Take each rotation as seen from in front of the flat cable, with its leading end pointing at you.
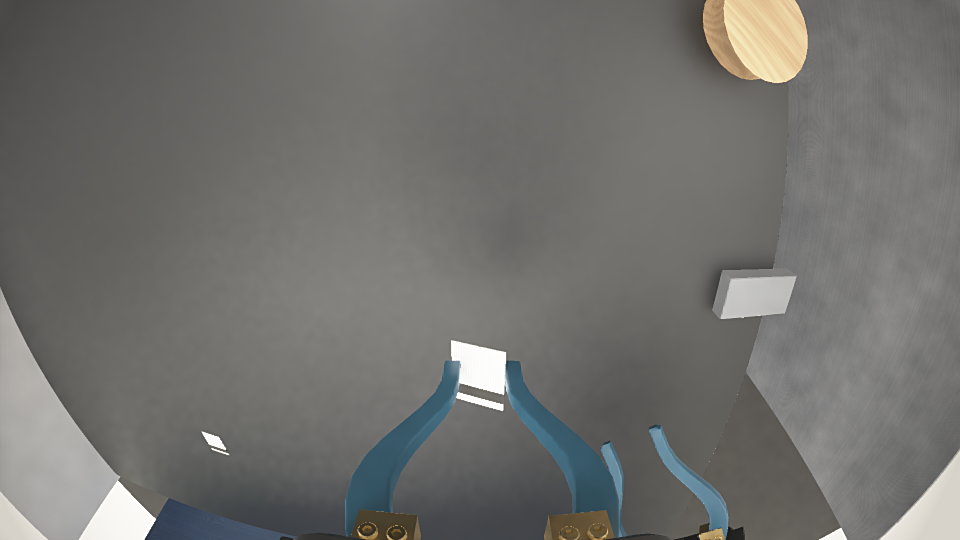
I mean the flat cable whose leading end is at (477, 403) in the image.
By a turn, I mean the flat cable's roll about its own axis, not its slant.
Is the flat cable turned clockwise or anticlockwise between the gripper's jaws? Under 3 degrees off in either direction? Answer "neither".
Anticlockwise
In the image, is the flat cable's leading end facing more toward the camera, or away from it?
Away
